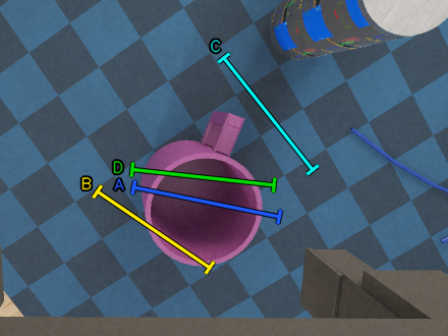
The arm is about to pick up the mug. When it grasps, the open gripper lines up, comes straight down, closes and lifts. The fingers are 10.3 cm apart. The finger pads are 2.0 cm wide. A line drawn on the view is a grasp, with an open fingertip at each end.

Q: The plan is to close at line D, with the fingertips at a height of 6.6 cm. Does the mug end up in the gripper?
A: Yes
